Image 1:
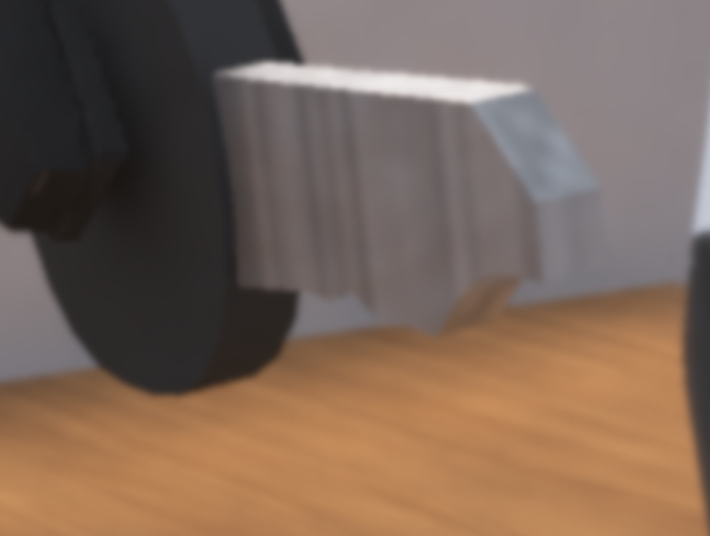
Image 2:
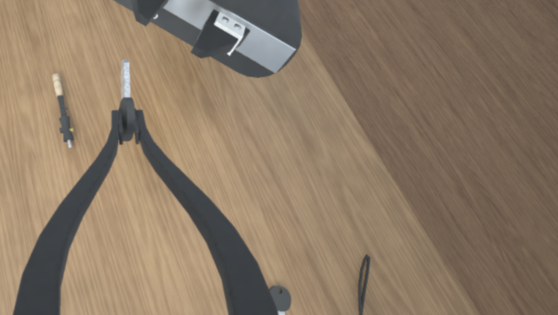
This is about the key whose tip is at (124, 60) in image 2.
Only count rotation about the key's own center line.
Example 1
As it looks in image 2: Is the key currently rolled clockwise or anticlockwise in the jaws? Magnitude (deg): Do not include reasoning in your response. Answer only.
11 degrees clockwise
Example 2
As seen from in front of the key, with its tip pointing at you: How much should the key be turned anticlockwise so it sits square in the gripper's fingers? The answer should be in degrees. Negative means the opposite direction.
-11
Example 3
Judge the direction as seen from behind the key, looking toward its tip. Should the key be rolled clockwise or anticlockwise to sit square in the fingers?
Anticlockwise
